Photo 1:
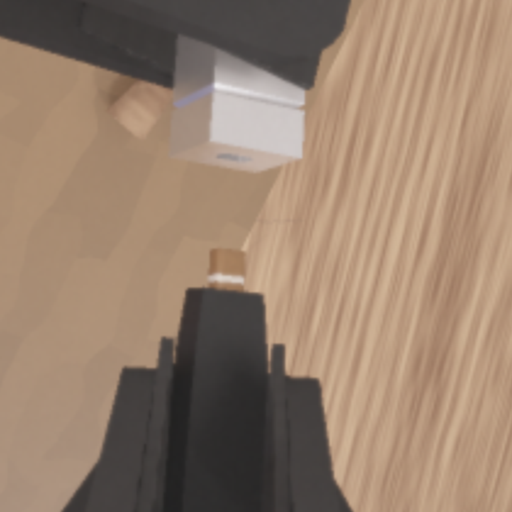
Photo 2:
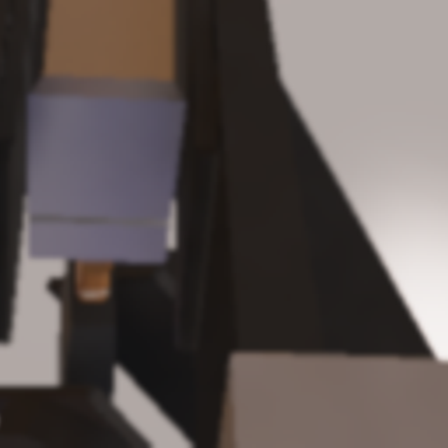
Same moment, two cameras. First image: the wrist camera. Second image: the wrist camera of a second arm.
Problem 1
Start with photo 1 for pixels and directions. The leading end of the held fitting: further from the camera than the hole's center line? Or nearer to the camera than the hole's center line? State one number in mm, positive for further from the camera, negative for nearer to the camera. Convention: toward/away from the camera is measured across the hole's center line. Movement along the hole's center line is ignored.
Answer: 0.1

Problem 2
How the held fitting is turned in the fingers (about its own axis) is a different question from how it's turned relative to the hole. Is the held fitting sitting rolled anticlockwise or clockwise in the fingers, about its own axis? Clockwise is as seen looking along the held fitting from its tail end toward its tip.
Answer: clockwise

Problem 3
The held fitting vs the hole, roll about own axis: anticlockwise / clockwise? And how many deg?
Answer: 4° clockwise

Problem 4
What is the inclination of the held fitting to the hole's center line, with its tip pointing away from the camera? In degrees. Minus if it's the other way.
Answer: 0

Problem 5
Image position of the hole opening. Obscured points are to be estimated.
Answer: (234, 157)

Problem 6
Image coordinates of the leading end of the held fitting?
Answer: (228, 250)

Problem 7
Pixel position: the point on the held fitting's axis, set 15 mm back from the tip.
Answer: (220, 381)

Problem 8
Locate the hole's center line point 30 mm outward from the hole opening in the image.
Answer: (218, 417)

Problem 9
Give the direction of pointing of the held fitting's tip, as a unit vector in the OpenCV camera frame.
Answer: [0.05, -0.98, 0.20]

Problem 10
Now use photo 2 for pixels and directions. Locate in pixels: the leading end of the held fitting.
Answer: (94, 253)

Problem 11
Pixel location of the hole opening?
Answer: (100, 188)

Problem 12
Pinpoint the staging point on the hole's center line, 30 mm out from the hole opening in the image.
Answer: (89, 350)

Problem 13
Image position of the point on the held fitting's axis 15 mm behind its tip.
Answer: (88, 331)

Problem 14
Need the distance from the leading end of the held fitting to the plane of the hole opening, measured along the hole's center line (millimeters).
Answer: 11.1

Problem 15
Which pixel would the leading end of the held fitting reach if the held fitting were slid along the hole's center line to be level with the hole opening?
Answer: (98, 188)

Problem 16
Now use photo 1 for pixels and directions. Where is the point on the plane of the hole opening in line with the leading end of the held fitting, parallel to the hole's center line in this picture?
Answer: (233, 158)

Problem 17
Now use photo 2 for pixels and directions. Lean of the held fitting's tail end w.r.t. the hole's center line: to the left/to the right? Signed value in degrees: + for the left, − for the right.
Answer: 0

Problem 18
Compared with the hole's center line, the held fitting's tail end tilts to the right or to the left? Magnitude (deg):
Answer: 0°
